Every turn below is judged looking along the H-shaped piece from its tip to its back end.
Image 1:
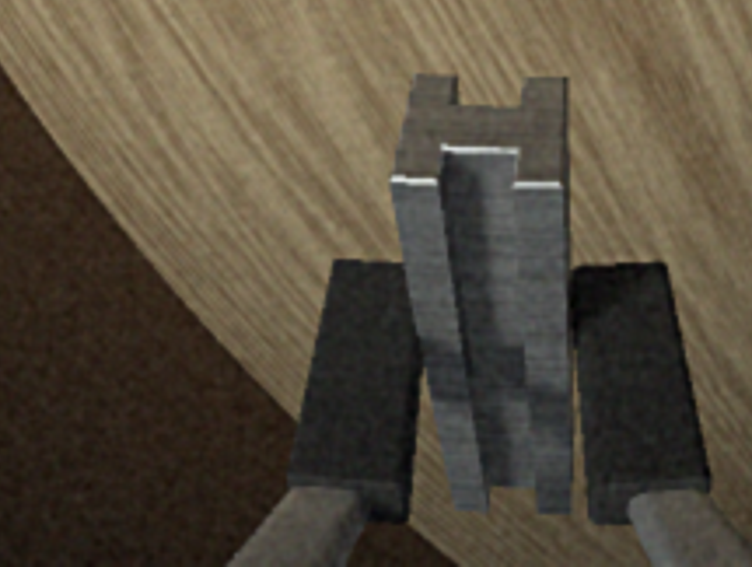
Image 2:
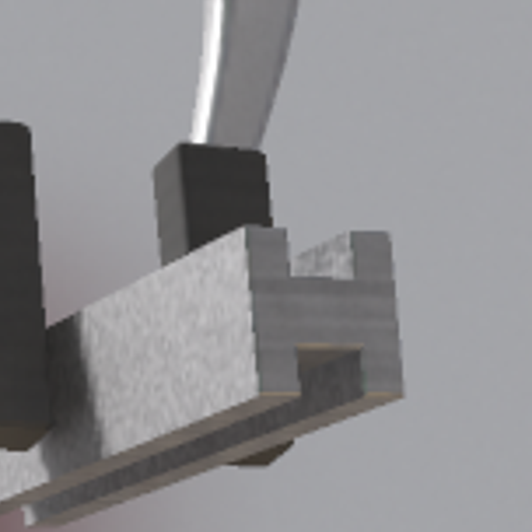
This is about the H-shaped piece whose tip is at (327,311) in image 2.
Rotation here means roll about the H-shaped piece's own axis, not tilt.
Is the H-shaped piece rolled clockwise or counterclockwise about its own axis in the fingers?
Counterclockwise

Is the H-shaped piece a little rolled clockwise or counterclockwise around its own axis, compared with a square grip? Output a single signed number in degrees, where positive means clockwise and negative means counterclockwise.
-4
